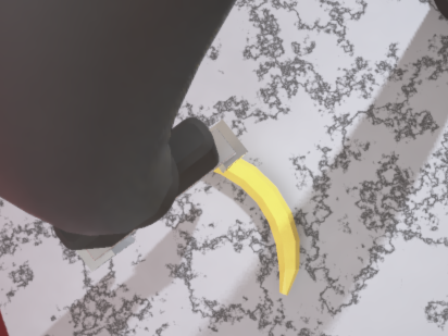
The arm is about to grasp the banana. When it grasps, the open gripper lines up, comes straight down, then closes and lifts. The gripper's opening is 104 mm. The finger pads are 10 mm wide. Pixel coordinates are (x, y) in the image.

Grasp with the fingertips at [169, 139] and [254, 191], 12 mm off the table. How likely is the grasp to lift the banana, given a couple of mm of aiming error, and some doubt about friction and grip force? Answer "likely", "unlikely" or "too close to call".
unlikely
